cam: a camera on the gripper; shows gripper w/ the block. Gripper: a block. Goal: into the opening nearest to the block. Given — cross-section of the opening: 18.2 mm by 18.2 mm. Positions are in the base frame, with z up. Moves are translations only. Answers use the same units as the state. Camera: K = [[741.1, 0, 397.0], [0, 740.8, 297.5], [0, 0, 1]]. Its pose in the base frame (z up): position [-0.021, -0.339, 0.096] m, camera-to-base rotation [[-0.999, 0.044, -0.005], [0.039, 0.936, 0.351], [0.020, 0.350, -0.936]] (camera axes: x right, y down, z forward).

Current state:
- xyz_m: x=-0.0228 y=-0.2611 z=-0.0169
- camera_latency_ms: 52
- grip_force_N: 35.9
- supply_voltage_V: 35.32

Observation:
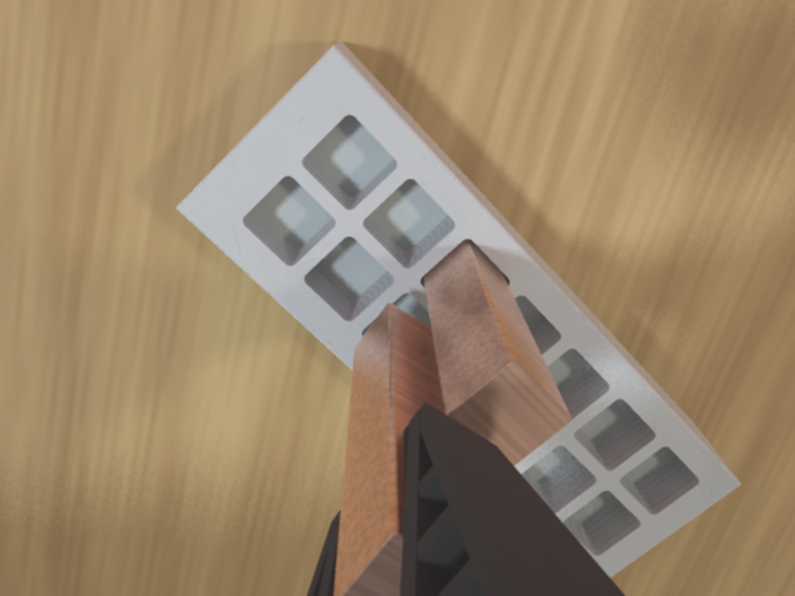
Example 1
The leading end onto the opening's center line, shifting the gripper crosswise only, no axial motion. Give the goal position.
x=-0.0253 y=-0.2569 z=-0.0169

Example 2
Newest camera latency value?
52 ms

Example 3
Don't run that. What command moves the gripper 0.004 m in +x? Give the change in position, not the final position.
x=0.0040 y=0.0000 z=0.0000
